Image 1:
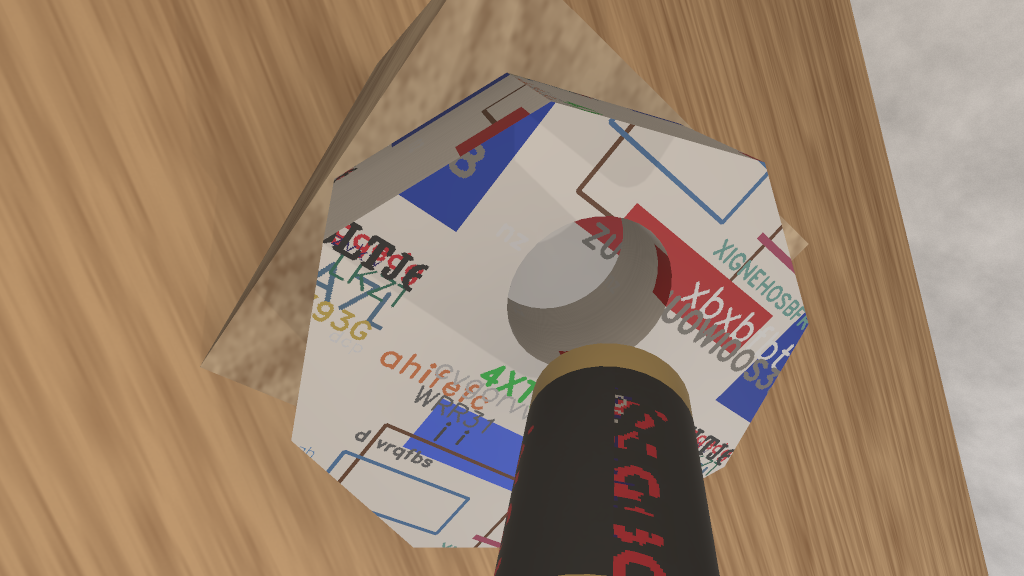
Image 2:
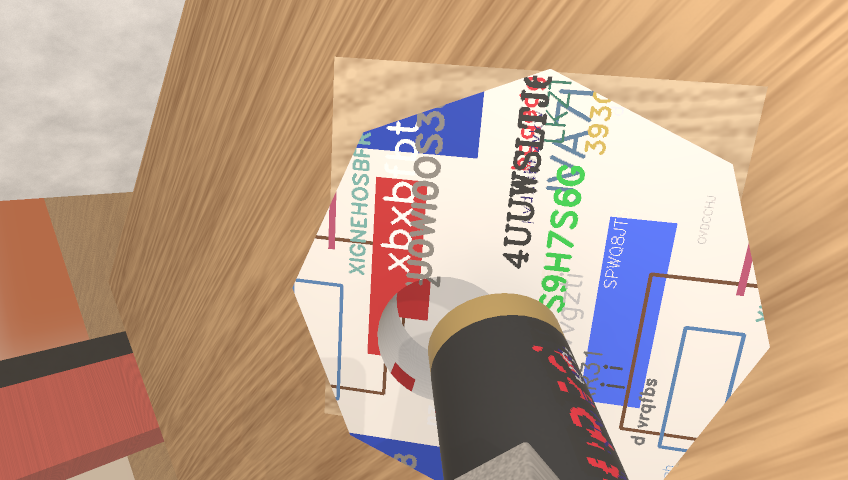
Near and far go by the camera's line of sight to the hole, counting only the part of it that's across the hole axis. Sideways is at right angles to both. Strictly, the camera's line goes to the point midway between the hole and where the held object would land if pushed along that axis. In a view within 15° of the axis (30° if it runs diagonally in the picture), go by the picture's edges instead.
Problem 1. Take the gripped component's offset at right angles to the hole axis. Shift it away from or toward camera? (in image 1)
Toward

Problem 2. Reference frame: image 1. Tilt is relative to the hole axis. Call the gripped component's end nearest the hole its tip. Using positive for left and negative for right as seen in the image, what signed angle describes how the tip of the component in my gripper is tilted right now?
-19°

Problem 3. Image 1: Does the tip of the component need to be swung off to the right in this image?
No.

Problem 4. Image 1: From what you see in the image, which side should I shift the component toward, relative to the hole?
The right

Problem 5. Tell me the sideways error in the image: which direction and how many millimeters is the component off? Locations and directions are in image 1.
Left, 8.8 mm

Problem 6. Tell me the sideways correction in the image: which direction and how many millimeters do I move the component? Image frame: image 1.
Right, 8.8 mm
